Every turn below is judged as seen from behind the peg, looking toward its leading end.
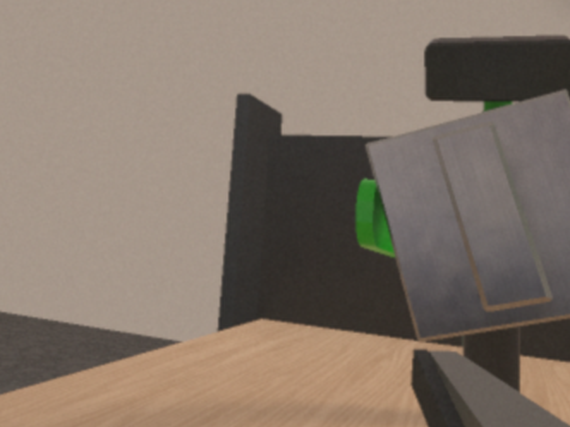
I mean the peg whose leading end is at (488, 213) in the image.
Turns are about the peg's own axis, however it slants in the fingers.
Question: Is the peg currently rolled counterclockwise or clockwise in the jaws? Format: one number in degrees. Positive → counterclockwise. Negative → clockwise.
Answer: -17

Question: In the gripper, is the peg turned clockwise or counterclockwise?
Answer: clockwise
